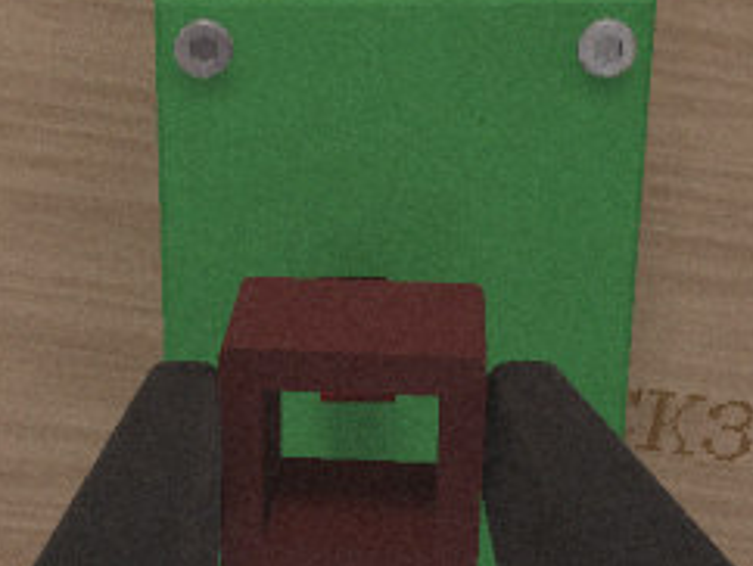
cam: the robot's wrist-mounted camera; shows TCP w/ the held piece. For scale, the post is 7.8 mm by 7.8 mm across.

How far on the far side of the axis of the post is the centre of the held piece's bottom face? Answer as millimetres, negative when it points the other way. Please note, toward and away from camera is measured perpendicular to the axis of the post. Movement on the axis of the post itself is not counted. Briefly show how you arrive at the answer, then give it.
Leading end at (360, 389), post at (358, 374)
Gap along the axis ≈ 31.2 mm
Pushed straight on, it lands at (347, 273)
Its miss has a component of 101.3 px to the near side
Scale that way ≈ 9.04 px/mm
Offset = 101.3 / 9.04 = 11.2 mm
So: -11.2
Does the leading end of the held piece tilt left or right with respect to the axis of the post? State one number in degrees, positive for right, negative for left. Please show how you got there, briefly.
Leading end at (360, 389)
10 mm back along its center line: (353, 441)
If it were straight, that would be at (365, 436)
The difference has a component of 12.0 px left
At about 12.48 px/mm, that's 12.0 / 12.48 = 1.0 mm
Its rear end leans asin(1.0 / 10) = 6° that way, so its leading end points right
So: 6
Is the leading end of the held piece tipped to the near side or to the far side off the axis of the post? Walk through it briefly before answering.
If it were straight, the held piece would be seen about 22° from end-on
It's seen about 25° from end-on
Its rear end leans 25 - 22 = 3° to the far side, so its leading end points to the near side
So: Near side
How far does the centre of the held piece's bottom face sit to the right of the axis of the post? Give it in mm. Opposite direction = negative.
0.0
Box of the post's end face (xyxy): [336, 353, 381, 394]
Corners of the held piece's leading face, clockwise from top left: (240, 274), (484, 282), (474, 498), (243, 489)
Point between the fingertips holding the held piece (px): (352, 428)
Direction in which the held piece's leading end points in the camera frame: [0.09, -0.40, 0.91]
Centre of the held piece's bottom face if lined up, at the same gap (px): (373, 506)
